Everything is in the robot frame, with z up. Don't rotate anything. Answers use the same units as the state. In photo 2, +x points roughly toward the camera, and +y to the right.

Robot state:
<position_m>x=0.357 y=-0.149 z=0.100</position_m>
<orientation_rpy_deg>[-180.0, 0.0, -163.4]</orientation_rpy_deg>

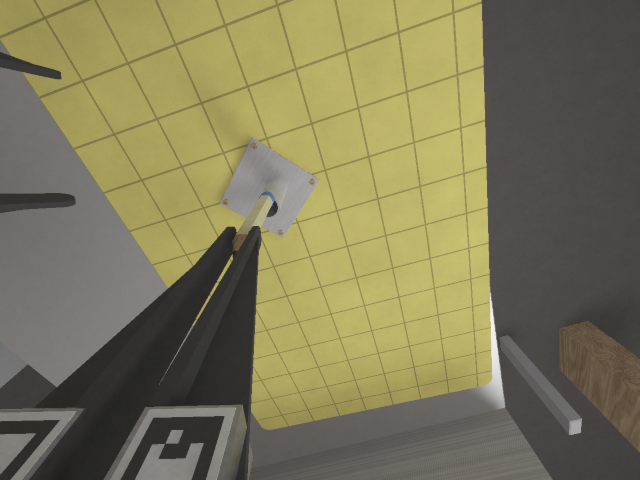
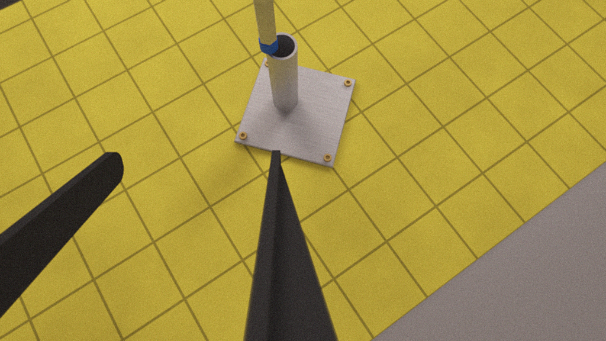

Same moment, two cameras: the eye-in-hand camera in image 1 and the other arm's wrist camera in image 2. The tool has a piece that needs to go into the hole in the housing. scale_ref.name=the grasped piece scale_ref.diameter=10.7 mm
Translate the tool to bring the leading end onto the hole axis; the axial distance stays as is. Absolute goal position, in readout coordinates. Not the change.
x=0.356 y=-0.142 z=0.100

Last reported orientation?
[-180.0, 0.0, -163.4]
